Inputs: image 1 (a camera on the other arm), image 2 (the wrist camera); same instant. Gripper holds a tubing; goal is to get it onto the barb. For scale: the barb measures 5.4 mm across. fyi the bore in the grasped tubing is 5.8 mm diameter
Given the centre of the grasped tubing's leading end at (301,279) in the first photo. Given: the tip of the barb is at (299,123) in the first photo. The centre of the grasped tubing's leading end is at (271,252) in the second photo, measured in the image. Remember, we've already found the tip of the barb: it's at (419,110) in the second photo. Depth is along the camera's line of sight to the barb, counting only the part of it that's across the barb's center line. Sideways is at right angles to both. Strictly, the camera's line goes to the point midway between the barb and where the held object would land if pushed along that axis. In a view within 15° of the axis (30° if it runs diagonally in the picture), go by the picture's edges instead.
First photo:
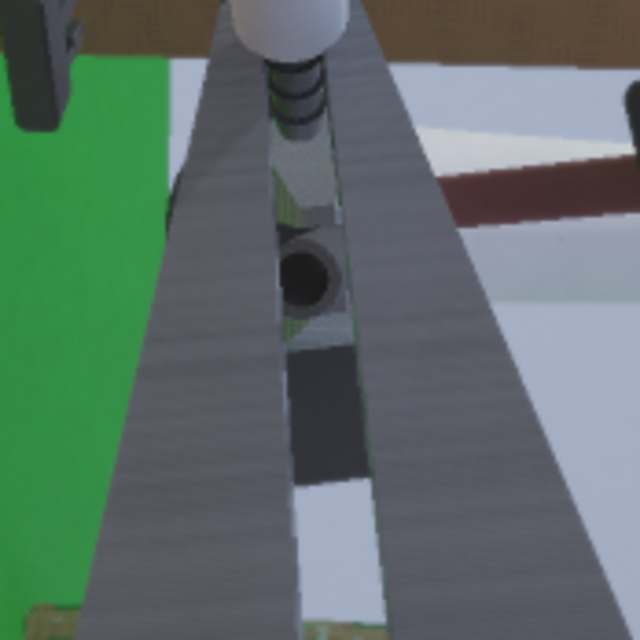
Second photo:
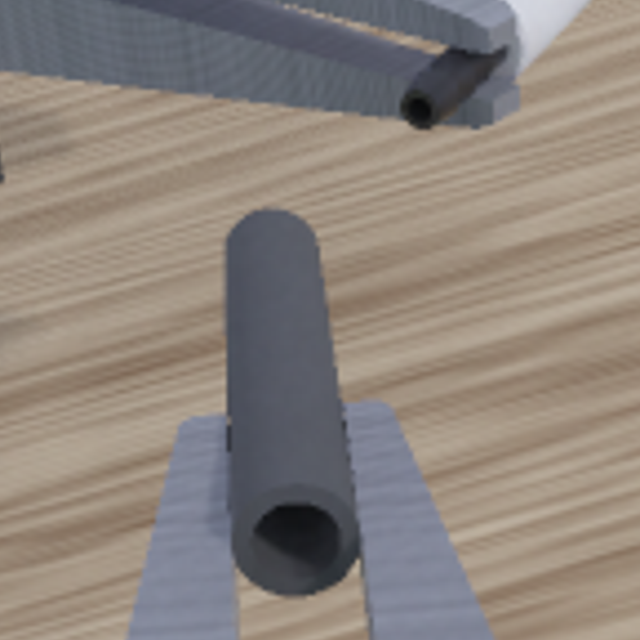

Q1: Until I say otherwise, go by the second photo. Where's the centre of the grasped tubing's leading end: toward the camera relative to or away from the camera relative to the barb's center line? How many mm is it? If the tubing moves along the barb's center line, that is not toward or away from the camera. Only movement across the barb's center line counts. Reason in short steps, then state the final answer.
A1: The second photo: leading end at (271,252), barb at (419,110)
The first photo: leading end at (301,279), barb at (299,123)
Let g be the gap along the axis, d the offset away from the second photo's camera, and s the offset downward in the second photo
s ≈ -0.4 mm
In the second photo it looks 17.8 mm out along the axis: 0.59 g + 0.81 d = 17.8
In the first photo it looks -1.3 mm across the axis (right is positive): -0.72 d - 0.7 s = -1.3
Solving: g = 27.2 mm, d = 2.2 mm
=> Away, 2.2 mm
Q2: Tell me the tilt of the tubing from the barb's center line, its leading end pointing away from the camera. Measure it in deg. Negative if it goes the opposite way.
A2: 28
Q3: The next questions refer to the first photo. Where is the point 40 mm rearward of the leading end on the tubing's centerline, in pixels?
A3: (336,255)
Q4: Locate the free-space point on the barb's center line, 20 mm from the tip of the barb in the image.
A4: (309,229)
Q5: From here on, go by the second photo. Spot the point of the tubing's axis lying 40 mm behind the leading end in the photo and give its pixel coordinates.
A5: (290,470)
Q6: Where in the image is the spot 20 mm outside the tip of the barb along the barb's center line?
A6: (326,203)
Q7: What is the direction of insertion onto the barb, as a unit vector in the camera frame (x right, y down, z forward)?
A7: [0.46, -0.54, 0.71]
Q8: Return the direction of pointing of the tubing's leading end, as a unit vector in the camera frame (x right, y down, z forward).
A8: [-0.05, -0.46, 0.89]
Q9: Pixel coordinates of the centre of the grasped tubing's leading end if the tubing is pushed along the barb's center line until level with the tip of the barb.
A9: (403,120)
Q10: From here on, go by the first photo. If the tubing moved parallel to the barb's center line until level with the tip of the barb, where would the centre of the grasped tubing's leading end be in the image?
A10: (287,140)
